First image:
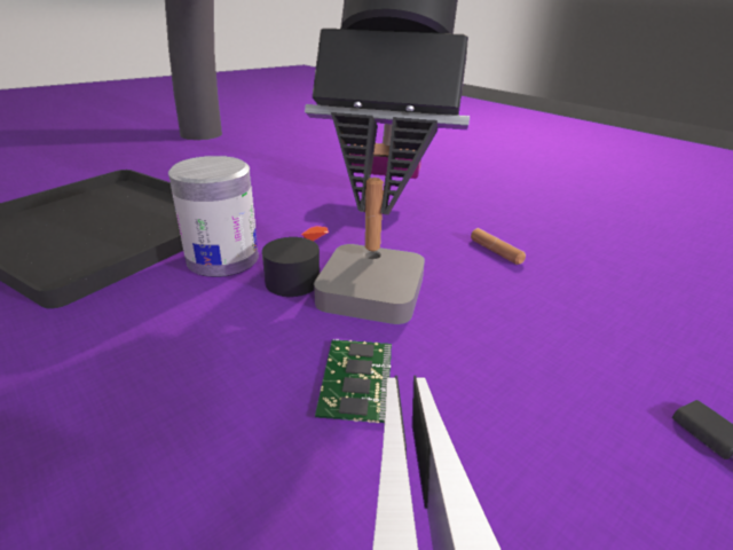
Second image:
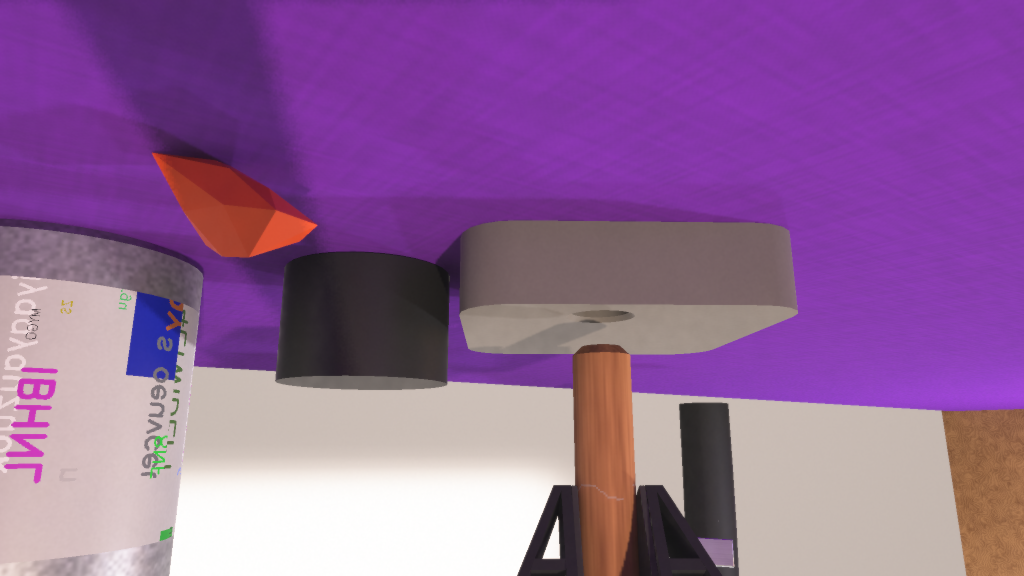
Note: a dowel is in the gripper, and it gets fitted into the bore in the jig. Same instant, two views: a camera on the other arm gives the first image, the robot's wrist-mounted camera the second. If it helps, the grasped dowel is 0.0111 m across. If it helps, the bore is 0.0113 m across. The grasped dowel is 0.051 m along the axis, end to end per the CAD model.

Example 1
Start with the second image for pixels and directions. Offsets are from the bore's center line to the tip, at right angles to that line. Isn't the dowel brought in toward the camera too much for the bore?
No

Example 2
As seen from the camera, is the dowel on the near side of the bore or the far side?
far

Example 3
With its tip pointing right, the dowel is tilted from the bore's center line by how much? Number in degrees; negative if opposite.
0
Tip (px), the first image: (372, 248)
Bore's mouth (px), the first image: (372, 254)
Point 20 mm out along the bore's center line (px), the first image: (373, 229)
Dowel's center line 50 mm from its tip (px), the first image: (374, 180)
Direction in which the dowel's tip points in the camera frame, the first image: [-0.03, 0.86, 0.52]
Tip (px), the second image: (600, 346)
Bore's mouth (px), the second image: (600, 316)
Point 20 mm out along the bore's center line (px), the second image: (603, 422)
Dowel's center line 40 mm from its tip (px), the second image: (607, 568)
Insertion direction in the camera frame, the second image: [0.00, -0.97, 0.23]
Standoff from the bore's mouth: 6 mm
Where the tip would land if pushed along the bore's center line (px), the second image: (599, 318)
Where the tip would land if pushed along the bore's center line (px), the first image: (372, 255)
